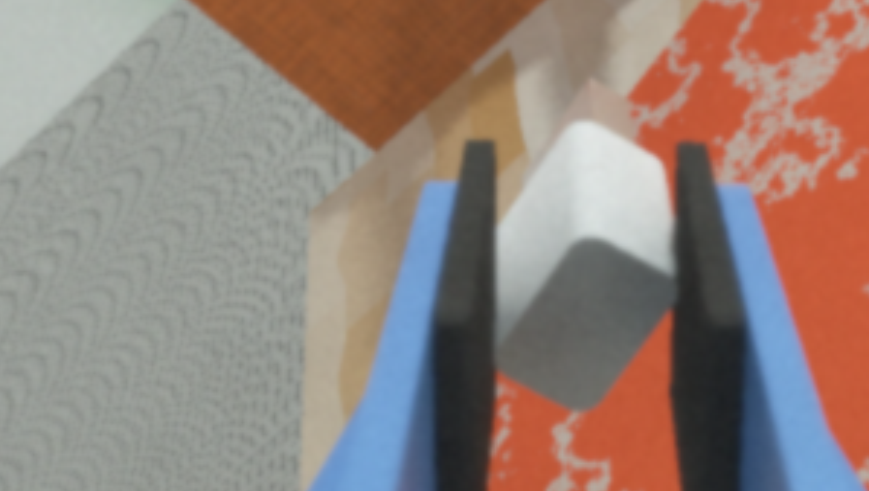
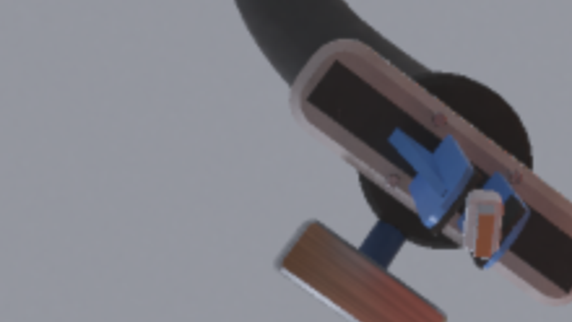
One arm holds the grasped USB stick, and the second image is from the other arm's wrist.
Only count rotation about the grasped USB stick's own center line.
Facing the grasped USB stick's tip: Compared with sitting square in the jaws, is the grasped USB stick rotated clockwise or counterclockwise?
counterclockwise
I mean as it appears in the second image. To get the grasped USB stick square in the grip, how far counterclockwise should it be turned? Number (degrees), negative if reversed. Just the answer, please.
-32
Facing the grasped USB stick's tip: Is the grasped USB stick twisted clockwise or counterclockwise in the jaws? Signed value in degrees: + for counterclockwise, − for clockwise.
32
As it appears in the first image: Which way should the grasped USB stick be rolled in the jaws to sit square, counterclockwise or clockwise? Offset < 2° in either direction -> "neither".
counterclockwise
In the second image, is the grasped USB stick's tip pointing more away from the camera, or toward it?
toward
